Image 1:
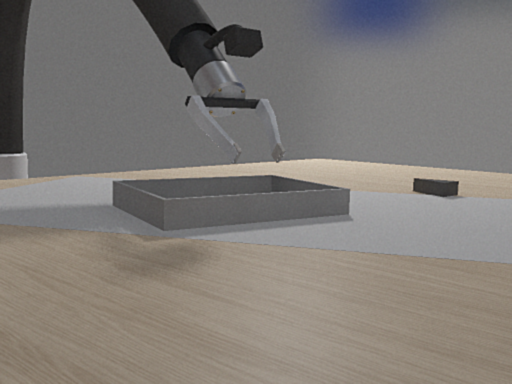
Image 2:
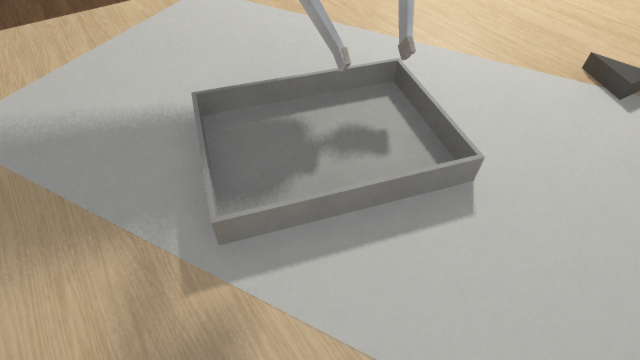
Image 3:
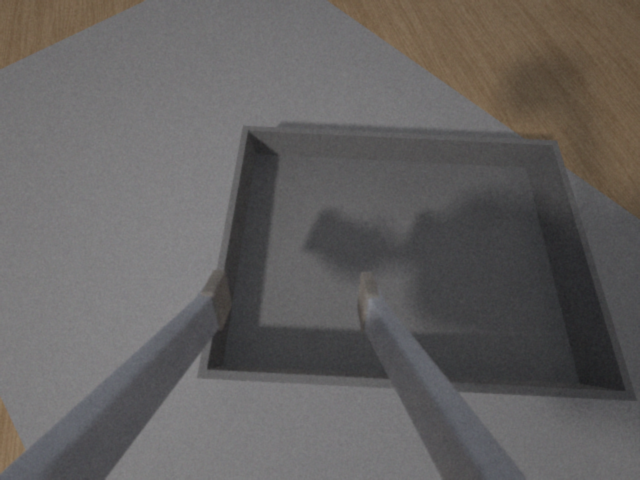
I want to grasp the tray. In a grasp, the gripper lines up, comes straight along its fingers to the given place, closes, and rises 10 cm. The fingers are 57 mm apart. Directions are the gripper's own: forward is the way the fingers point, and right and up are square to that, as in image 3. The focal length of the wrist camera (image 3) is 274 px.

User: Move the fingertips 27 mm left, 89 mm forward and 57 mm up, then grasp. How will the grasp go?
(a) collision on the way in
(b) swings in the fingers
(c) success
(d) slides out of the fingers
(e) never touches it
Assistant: e

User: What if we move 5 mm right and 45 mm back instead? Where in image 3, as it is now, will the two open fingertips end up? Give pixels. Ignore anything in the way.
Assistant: (202, 388) and (395, 390)

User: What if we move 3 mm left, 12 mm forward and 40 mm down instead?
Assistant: (240, 331) and (344, 332)
